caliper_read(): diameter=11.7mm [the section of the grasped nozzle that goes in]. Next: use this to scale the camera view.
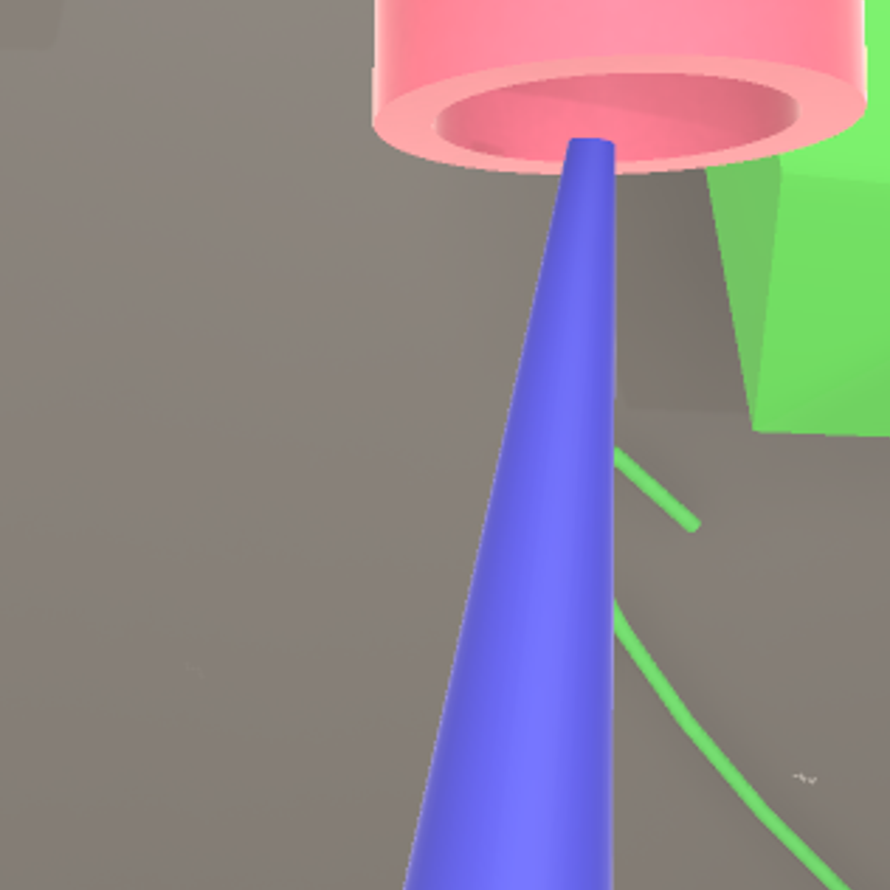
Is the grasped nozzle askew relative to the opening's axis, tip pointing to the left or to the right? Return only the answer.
Right
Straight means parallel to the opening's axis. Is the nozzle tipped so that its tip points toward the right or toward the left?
Its tip points toward the right.
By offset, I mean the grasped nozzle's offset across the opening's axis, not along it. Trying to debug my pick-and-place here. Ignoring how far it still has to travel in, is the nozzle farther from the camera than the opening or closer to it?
Closer
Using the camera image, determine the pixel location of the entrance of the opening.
(613, 121)
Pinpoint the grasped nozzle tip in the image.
(592, 142)
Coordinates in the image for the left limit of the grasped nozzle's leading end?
(568, 140)
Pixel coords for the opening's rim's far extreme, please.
(613, 162)
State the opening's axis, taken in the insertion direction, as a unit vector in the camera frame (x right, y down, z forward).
[0.02, -0.99, 0.13]
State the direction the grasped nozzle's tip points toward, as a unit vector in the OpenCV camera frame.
[0.13, -0.99, 0.09]
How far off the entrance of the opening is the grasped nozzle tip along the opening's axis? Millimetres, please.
2 mm
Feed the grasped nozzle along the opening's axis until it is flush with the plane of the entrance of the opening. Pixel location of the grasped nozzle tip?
(591, 111)
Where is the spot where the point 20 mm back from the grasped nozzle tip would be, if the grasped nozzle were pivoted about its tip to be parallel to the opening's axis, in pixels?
(596, 544)
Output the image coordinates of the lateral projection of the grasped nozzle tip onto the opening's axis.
(614, 152)
